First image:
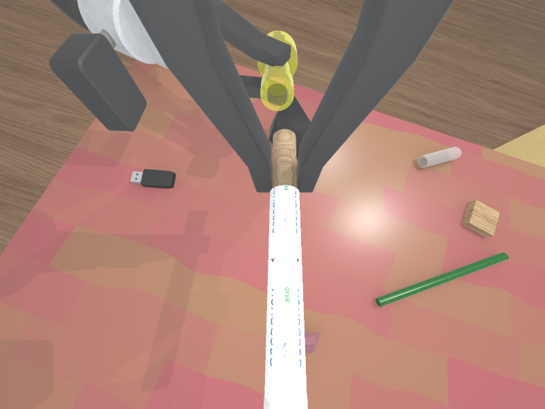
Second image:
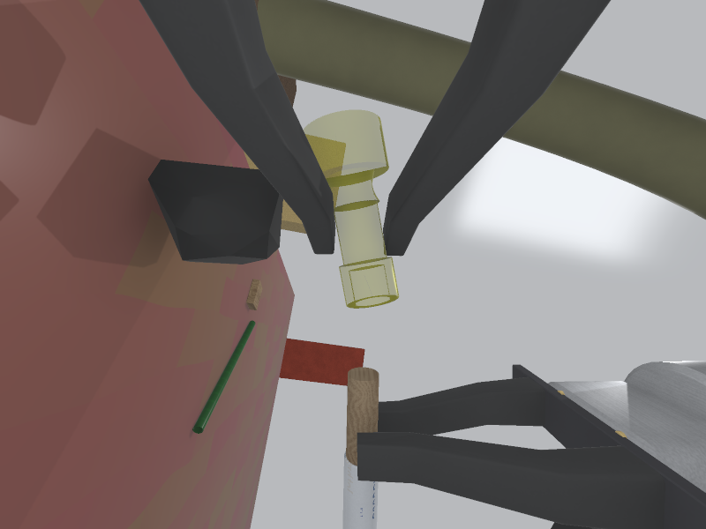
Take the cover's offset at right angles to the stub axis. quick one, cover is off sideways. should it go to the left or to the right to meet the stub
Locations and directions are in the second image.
to the left

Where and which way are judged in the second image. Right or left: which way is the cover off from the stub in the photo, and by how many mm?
Right, 3.4 mm

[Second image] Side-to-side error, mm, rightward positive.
3.4 mm

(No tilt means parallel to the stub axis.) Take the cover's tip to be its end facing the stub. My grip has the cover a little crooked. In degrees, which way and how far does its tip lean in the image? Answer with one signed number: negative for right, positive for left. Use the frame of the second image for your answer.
-12°

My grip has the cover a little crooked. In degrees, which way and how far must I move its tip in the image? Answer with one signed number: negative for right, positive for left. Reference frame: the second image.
12°

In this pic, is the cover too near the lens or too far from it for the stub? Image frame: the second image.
Too near

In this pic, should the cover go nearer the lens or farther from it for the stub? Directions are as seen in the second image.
Farther

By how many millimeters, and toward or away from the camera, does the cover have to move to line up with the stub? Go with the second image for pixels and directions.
4.9 mm away from the camera.
